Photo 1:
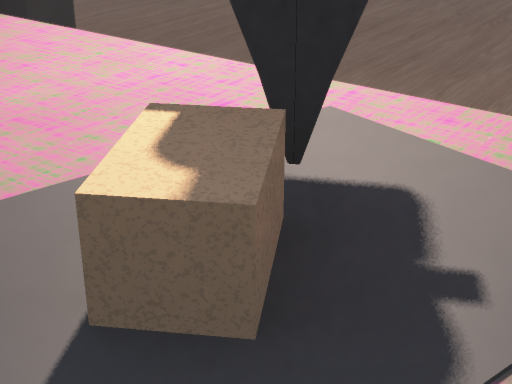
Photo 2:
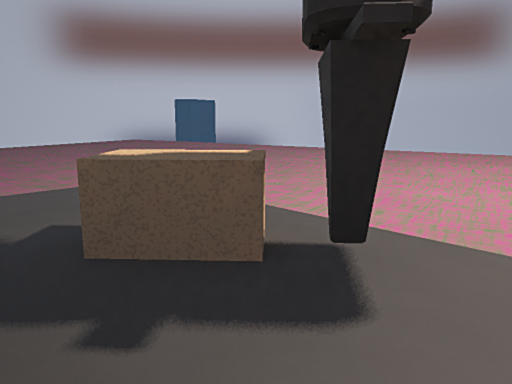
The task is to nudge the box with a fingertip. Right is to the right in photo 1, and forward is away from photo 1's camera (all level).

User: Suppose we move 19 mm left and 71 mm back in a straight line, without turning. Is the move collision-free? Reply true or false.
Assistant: false
